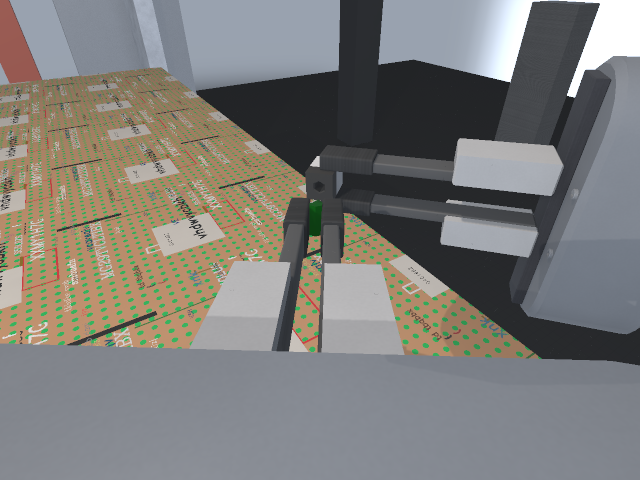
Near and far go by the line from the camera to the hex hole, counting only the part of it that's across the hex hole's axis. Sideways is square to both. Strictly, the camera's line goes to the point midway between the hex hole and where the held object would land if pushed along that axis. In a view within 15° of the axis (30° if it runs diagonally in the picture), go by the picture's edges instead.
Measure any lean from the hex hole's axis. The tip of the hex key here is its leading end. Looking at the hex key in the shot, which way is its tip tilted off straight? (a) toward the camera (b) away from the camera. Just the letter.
b
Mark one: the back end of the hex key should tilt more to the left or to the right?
left
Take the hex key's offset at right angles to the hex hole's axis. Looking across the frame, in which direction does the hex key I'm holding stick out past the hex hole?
To the right.
